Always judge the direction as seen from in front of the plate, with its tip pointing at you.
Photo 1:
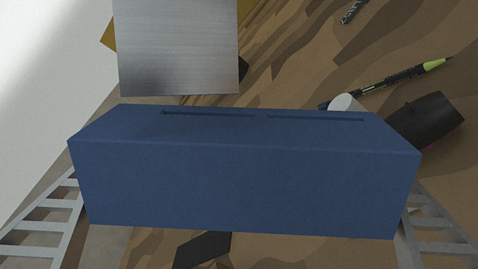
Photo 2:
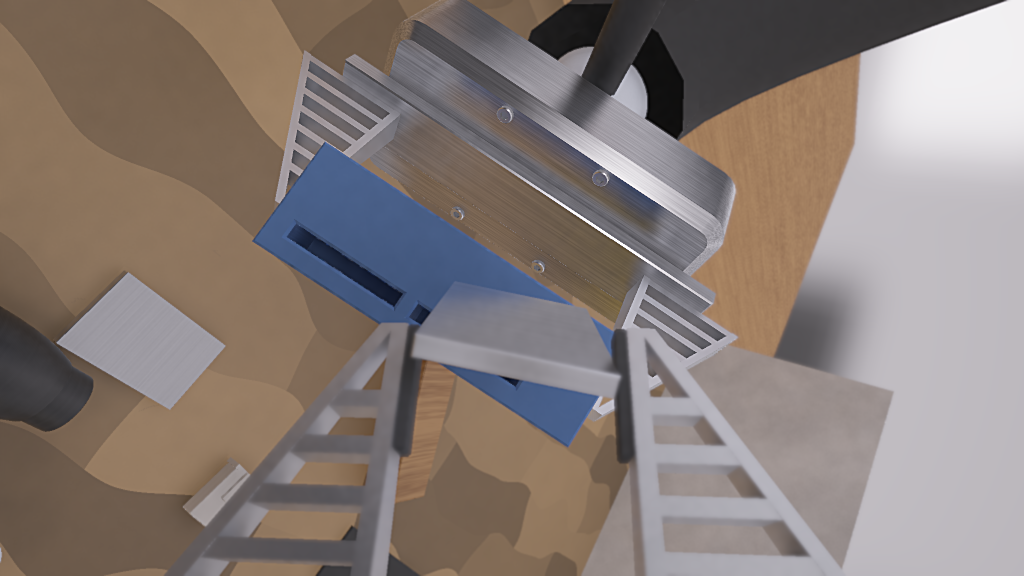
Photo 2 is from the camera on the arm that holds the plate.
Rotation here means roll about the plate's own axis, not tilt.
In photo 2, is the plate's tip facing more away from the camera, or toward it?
Away

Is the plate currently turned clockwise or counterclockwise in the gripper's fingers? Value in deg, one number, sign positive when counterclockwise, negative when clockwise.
11
